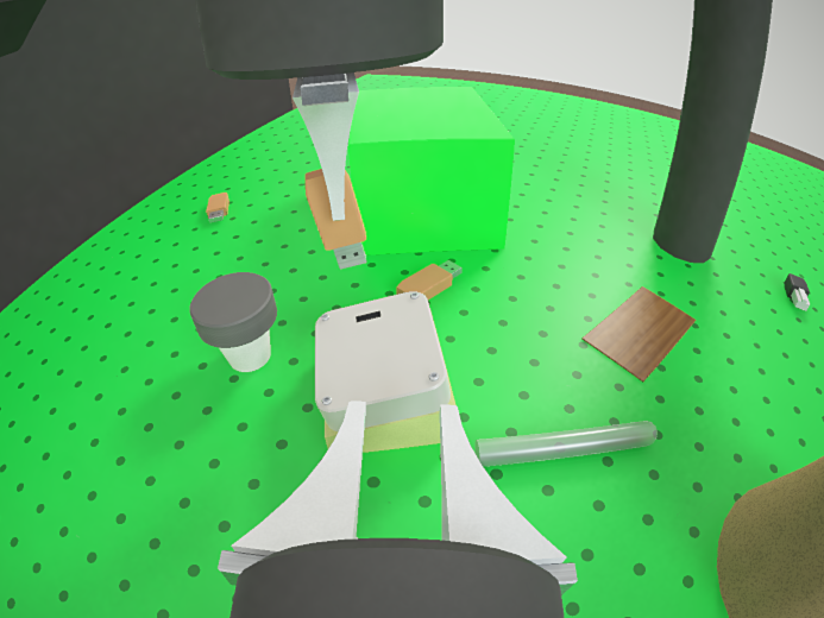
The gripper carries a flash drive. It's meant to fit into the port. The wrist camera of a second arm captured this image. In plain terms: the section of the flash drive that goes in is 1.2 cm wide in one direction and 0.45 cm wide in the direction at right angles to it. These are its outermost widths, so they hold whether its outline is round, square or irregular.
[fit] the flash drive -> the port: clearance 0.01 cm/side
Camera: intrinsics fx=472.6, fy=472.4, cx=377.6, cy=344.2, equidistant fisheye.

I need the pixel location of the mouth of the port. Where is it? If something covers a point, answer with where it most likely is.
[368, 316]
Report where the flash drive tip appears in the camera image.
[353, 263]
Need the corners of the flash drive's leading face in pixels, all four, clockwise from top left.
[339, 264], [366, 257], [366, 263], [339, 269]
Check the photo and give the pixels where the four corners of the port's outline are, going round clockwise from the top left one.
[355, 316], [380, 310], [381, 316], [356, 322]
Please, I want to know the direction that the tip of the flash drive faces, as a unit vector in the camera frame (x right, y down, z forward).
[0.23, 0.69, 0.69]
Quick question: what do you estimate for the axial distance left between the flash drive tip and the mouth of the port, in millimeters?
31.0
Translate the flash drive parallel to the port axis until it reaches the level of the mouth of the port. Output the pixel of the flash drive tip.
[370, 315]
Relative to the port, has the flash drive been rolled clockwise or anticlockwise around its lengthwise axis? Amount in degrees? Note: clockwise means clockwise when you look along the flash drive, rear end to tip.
0 deg
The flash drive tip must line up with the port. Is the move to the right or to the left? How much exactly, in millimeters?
1.0 mm left
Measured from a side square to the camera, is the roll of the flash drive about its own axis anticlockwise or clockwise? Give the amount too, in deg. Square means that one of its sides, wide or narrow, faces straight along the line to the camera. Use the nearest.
7 deg clockwise
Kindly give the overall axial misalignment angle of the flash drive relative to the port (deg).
1
